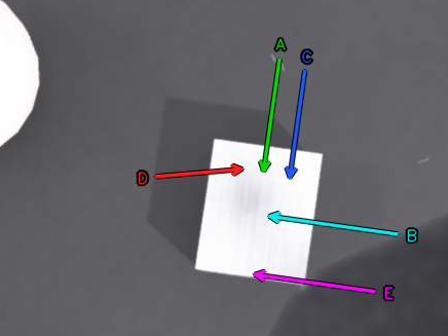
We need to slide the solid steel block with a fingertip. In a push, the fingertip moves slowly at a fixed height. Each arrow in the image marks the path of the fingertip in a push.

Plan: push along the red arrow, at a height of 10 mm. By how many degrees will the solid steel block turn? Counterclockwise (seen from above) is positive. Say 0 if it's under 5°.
-33
